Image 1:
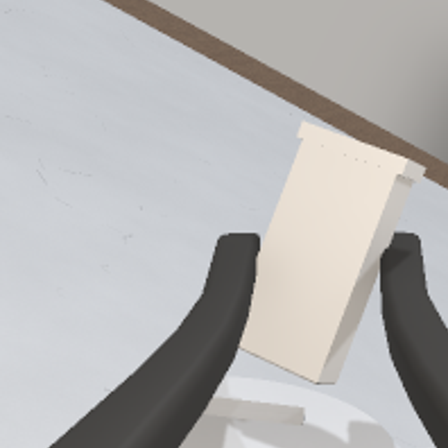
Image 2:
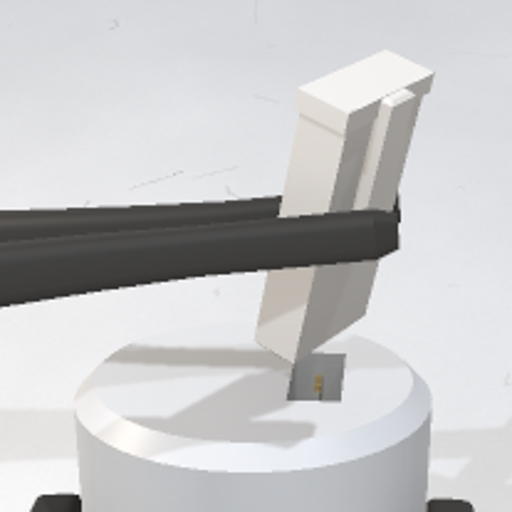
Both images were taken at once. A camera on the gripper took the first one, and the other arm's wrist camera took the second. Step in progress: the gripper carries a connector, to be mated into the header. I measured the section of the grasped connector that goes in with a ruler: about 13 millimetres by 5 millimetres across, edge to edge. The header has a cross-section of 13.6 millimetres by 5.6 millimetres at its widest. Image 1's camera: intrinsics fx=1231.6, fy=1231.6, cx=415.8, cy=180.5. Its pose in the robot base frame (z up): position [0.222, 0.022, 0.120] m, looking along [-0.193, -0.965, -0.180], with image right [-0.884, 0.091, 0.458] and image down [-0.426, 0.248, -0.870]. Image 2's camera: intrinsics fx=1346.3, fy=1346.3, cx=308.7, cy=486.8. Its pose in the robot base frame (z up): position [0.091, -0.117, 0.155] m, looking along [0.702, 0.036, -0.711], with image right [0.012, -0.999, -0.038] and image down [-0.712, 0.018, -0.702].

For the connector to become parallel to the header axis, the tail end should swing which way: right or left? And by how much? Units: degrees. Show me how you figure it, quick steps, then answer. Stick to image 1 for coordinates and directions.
Leading end at (279, 364)
20 mm back along its center line: (341, 203)
If it were straight, that would be at (302, 197)
The difference has a component of 40.4 px right
At about 8.73 px/mm, that's 40.4 / 8.73 = 4.6 mm
Its tail end leans asin(4.6 / 20) = 13° that way, so its leading end points left
Final answer: left, 13°
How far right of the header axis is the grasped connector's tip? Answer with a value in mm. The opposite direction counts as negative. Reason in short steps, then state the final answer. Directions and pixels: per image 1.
Leading end at (279, 364), header at (246, 409)
Gap along the axis ≈ 6.3 mm
Pushed straight in, it lands at (272, 414)
Its miss has a component of 26.8 px right
Scale that way ≈ 8.57 px/mm
Offset = 26.8 / 8.57 = 3.1 mm
Final answer: 3.1
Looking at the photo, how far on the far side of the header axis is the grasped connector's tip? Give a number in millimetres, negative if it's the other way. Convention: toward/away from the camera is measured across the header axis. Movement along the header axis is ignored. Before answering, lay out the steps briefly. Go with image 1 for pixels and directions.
Image 1: leading end at (279, 364), header at (246, 409)
Image 2: leading end at (310, 330), header at (317, 376)
Let g be the gap along the axis, d the offset away from image 1's camera, and s the offset to the right in image 1
s ≈ 3.1 mm
In image 1 it looks 5.6 mm out along the axis: 0.92 g + 0.38 d = 5.6
In image 2 it looks -0.8 mm across the axis (right is positive): 1.0 d - 0.04 s = -0.8
Solving: g = 6.4 mm, d = -0.7 mm
Final answer: -0.7
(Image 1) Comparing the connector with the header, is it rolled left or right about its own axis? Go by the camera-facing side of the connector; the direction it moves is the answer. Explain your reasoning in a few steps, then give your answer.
Across its leading end, its midline runs from (235, 343) to (325, 385)
Matched to the header, that would run from (226, 345) to (332, 383)
So it's rolled about 30° left
Final answer: left
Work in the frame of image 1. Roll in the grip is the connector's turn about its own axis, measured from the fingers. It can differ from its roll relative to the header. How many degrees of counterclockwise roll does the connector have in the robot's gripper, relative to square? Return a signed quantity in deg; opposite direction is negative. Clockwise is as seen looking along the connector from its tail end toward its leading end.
-27
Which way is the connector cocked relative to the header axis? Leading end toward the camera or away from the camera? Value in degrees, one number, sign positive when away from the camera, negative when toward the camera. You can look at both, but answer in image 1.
-11
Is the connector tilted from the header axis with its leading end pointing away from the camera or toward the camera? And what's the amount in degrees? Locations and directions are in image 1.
toward, 11°
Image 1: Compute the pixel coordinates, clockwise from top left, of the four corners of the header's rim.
(191, 393), (304, 407), (303, 425), (185, 412)
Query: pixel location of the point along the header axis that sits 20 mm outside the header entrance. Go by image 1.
(268, 246)
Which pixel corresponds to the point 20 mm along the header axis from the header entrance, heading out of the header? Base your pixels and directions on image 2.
(319, 190)
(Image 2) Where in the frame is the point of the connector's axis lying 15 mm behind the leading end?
(340, 201)
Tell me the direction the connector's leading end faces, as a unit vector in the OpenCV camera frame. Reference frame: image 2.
[-0.19, 0.74, 0.64]
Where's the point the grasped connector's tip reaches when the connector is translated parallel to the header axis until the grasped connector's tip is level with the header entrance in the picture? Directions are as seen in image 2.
(309, 387)
